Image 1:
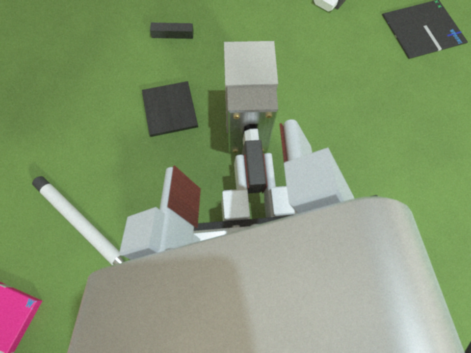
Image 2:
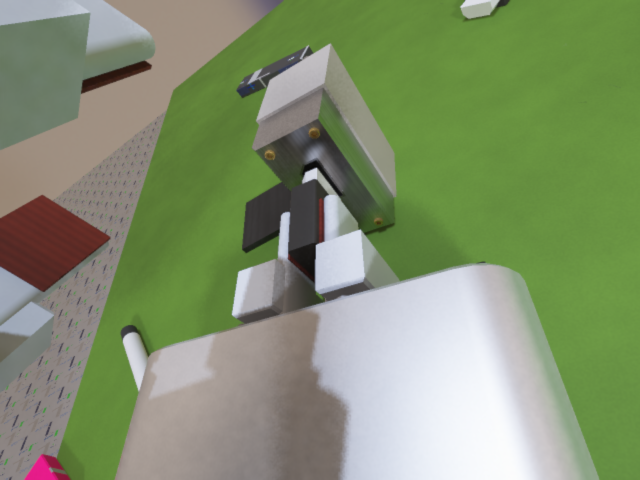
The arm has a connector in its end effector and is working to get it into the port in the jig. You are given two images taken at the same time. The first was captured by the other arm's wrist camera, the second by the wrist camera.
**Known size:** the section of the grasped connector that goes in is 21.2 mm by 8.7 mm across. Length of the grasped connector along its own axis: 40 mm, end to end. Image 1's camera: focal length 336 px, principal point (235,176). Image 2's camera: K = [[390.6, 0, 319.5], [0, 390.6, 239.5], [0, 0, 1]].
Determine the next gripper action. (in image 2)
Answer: Swing the connector's back end 5.2 deg to the left, pivoting on its leading end. Turn it 2.7 deg anticlockwise, as seen from its back end. Shift the connector 0.0009 m nearer to the camera. Then slide it straight in.
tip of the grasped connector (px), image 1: (249,135)
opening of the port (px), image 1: (250,131)
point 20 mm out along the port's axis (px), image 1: (251,156)
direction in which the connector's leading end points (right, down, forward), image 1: [-0.09, -0.96, 0.26]
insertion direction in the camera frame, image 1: [-0.04, -0.94, 0.34]
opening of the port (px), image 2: (320,182)
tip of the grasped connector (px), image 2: (320,187)
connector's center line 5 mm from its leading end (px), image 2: (320,196)
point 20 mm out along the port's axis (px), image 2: (316,216)
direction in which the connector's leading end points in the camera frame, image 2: [0.00, -0.79, 0.61]
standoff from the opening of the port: 0.0025 m
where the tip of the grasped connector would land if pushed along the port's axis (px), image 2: (321,183)
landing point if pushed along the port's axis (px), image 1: (249,131)

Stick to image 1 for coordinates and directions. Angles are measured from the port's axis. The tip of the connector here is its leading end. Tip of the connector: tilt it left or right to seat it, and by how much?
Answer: Right by 2.7°

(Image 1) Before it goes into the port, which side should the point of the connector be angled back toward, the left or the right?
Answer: It should be angled back toward the right.
